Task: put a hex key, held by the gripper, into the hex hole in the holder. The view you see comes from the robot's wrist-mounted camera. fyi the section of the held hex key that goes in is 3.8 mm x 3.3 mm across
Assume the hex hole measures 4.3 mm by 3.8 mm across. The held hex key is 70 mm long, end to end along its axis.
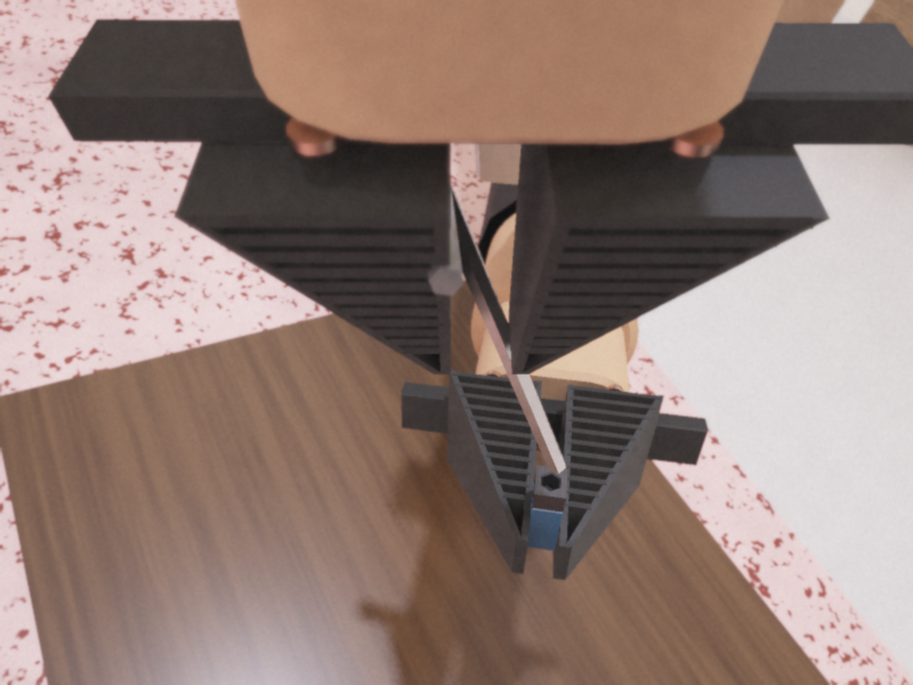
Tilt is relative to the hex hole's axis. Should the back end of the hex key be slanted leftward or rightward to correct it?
It should be slanted rightward.

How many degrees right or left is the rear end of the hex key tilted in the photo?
20° left.

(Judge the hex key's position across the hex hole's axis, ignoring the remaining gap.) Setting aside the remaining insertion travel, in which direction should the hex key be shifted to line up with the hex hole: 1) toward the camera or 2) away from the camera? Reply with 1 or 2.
2

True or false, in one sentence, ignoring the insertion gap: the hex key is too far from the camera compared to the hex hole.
False, it is not too far from the camera.

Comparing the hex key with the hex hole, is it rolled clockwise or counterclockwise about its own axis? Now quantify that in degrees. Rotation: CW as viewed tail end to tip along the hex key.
counterclockwise, 14°

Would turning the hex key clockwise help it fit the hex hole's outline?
Yes.

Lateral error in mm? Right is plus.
1 mm

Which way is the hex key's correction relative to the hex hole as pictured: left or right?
Left
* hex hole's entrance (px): (551, 481)
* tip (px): (557, 466)
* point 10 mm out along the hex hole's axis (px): (556, 454)
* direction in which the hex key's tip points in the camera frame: [0.34, 0.69, 0.63]
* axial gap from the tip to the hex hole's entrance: 11 mm
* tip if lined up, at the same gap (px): (556, 451)
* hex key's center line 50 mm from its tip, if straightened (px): (595, 270)
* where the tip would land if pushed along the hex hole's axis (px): (551, 496)
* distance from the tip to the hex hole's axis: 4 mm
